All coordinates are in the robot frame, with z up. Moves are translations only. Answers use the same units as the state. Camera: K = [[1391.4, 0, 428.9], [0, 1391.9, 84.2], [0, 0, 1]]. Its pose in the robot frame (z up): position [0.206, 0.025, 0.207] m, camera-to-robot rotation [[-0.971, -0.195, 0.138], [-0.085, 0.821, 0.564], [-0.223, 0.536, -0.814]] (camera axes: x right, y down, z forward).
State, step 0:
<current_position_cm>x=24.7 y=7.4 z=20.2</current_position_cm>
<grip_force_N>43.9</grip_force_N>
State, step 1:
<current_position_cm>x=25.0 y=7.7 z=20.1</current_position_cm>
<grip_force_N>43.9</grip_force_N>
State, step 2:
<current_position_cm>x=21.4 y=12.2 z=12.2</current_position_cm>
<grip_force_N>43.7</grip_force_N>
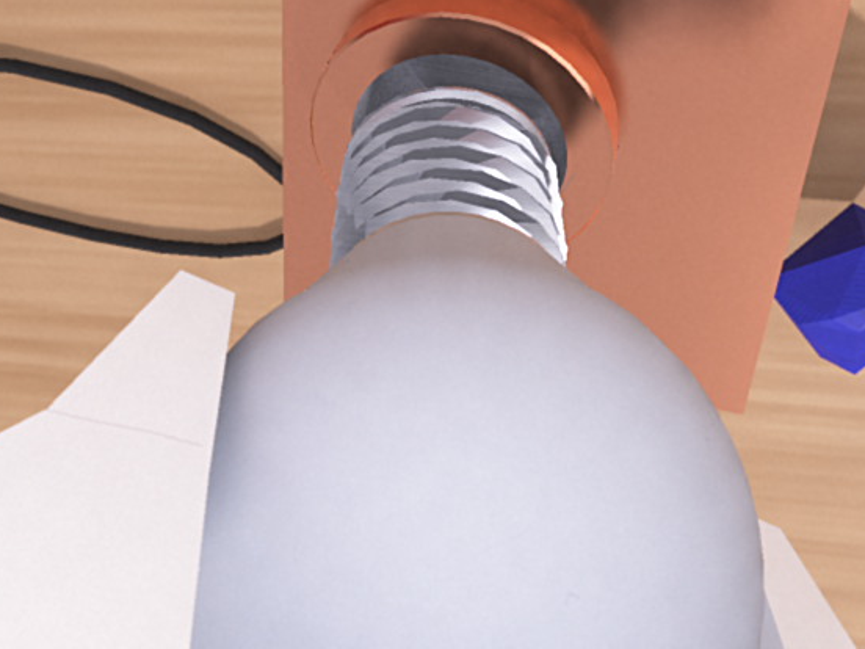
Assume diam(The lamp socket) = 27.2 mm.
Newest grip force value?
43.7 N
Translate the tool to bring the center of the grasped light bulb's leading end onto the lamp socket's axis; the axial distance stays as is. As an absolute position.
x=21.4 y=12.3 z=12.2
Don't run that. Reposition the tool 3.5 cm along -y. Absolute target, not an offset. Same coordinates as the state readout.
x=21.4 y=8.7 z=12.2
